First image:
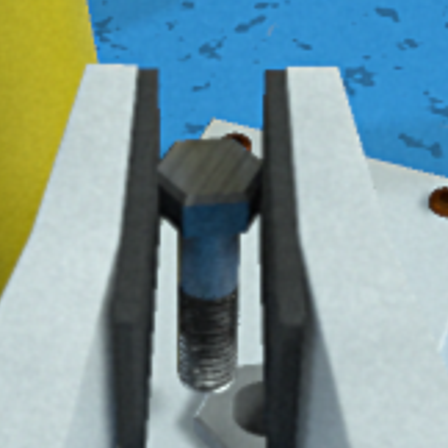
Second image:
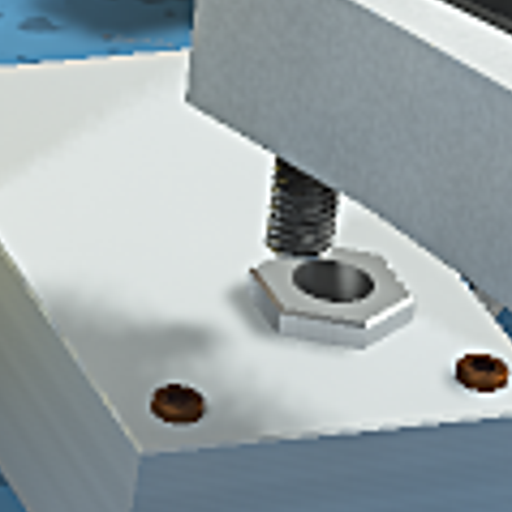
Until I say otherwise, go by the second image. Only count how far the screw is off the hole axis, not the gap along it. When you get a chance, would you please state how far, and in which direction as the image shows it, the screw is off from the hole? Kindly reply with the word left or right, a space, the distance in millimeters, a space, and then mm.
left 3.4 mm
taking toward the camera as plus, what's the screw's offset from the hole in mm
+4.9 mm
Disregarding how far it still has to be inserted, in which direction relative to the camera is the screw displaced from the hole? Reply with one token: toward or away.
toward
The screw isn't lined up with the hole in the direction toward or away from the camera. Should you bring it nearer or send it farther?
Farther
